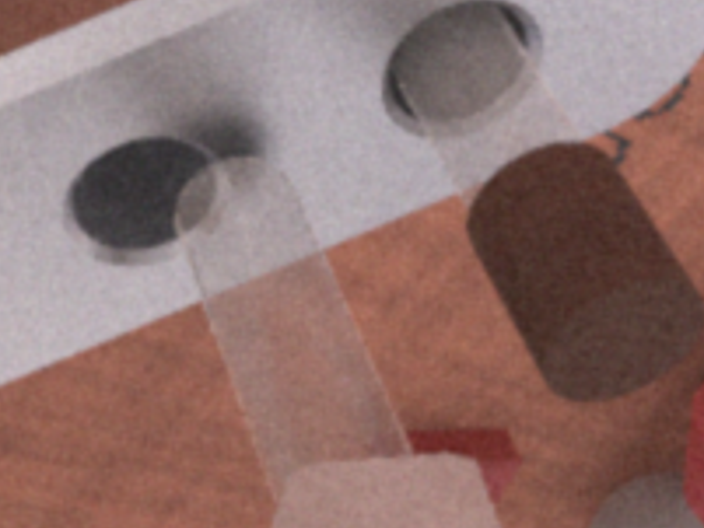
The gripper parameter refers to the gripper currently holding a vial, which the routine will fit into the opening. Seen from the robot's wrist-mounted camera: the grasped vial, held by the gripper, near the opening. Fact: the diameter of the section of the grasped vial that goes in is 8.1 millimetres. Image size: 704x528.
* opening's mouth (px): [147, 203]
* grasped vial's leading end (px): [232, 200]
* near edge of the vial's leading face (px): [218, 161]
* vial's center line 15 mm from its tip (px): [299, 367]
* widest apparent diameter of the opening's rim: 149 px
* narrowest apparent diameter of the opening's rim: 108 px
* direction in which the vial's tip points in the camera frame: [-0.29, -0.72, 0.63]
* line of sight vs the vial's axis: 44 degrees
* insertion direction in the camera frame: [-0.29, -0.72, 0.63]
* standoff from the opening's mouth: 2.1 mm
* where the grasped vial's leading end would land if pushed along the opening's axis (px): [224, 180]
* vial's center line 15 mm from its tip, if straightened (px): [299, 367]

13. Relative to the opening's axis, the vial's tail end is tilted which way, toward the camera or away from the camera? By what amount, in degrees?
0 degrees

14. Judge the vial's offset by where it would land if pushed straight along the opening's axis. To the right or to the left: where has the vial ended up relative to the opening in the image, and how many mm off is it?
To the right, 5.2 mm

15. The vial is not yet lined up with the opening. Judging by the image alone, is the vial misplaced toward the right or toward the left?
Toward the right
